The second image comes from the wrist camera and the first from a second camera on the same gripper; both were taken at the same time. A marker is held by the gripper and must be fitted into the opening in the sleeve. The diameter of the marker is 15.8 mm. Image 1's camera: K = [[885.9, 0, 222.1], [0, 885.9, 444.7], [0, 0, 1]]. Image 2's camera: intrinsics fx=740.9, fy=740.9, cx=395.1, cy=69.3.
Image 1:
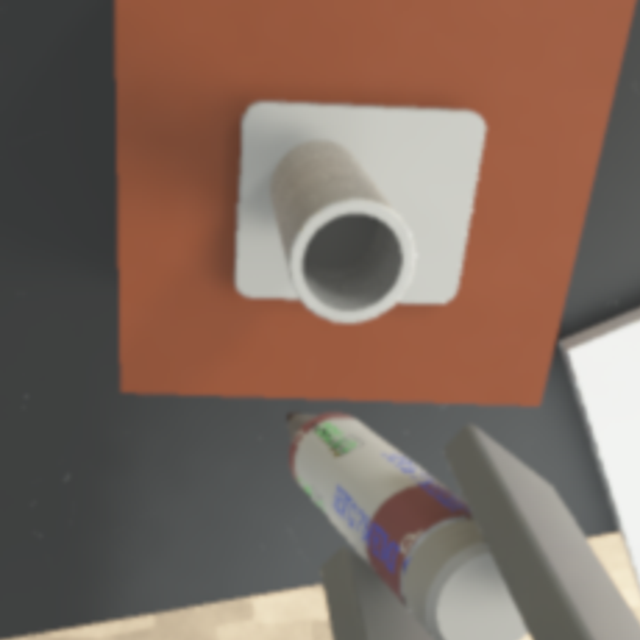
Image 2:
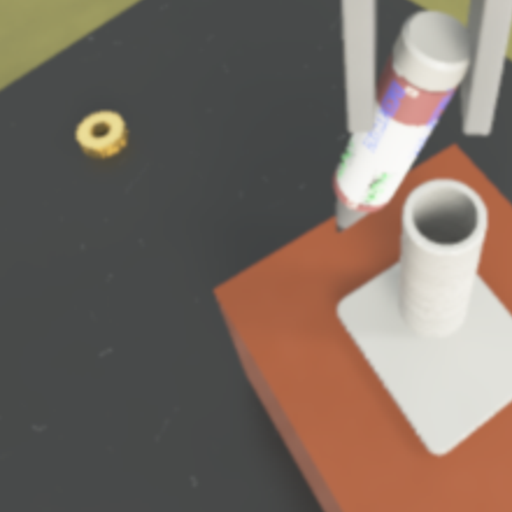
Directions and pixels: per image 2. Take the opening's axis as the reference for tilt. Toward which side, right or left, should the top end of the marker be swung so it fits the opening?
left
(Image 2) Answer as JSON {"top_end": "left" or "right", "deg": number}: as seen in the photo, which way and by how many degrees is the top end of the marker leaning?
{"top_end": "right", "deg": 16}
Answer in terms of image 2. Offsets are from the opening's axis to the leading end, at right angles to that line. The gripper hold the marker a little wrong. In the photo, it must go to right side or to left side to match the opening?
Right side
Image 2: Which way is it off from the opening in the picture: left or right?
Left
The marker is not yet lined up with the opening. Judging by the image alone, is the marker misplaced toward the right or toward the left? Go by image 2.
Toward the left
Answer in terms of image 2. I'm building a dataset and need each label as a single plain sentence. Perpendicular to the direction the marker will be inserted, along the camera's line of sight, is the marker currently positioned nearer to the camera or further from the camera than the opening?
It is positioned nearer to the camera.
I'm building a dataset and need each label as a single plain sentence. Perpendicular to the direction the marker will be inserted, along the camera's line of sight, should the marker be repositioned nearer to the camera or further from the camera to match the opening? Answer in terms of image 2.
It should be repositioned further from the camera.
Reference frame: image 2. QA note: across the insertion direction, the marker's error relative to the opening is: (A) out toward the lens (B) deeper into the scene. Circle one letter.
A
